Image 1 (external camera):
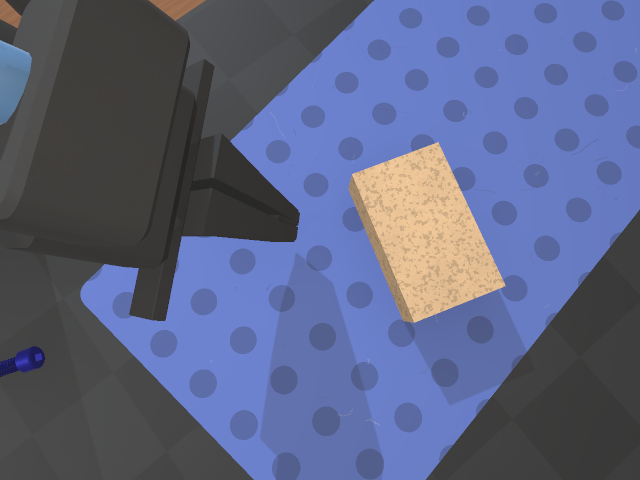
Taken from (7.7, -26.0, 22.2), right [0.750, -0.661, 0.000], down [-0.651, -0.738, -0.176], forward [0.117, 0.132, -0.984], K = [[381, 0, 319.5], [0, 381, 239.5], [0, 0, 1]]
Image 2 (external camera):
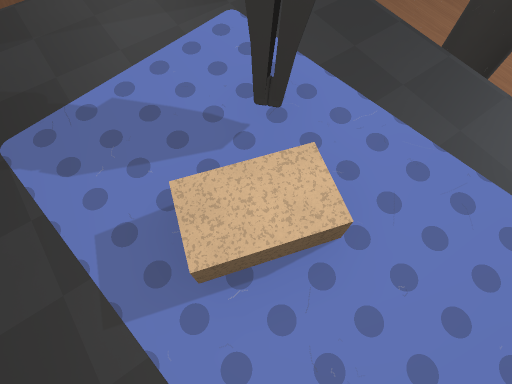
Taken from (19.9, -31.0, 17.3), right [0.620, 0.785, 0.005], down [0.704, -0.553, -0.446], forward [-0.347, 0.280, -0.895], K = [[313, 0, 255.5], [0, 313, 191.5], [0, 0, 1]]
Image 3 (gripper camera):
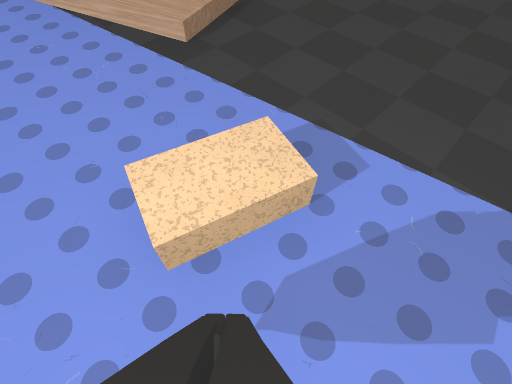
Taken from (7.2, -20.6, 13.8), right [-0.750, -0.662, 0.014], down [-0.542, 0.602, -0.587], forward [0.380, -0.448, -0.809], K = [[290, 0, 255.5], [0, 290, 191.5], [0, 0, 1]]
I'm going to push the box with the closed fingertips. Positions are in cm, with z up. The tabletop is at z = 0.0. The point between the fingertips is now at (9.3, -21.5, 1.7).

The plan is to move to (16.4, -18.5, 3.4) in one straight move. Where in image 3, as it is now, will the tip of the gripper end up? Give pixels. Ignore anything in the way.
(34, 254)

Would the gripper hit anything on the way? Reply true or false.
false
